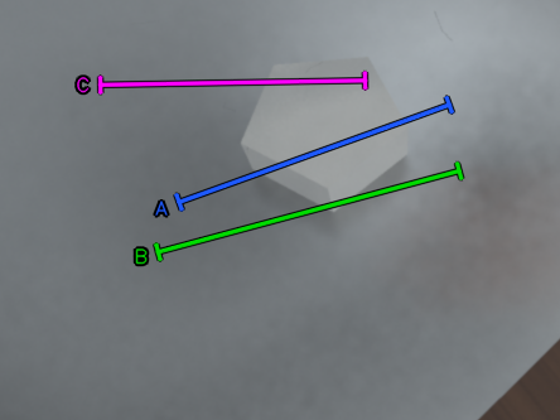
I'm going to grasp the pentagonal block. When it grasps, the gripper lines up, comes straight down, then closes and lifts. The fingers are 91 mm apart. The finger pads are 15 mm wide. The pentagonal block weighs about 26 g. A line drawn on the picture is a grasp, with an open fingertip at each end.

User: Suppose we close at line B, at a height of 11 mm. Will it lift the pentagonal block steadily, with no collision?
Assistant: No
